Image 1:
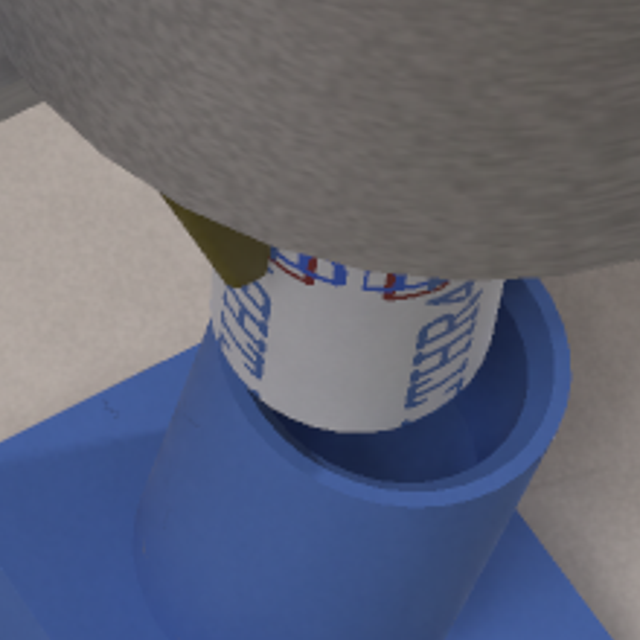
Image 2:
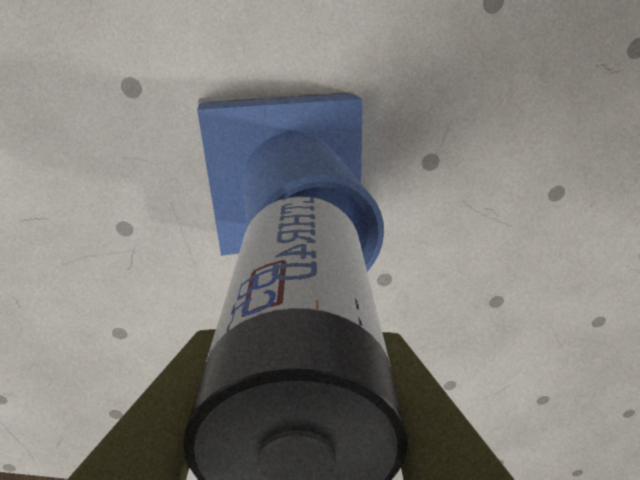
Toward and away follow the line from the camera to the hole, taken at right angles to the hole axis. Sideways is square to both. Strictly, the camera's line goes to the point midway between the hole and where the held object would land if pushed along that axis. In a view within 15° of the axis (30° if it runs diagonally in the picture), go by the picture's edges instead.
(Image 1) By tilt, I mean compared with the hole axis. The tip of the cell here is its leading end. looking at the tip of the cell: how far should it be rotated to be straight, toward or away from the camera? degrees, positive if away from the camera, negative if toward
-8°

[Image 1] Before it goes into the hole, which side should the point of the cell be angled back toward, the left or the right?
It should be angled back toward the left.

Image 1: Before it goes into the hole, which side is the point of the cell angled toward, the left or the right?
It's angled toward the right.

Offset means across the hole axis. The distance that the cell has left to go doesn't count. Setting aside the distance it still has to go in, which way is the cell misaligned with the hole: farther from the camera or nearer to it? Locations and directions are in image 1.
Nearer

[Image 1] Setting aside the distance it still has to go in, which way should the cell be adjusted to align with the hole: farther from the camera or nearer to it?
Farther

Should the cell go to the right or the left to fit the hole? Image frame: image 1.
It should go to the right.

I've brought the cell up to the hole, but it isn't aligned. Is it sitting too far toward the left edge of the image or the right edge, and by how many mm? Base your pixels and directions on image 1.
The left edge, 5 mm
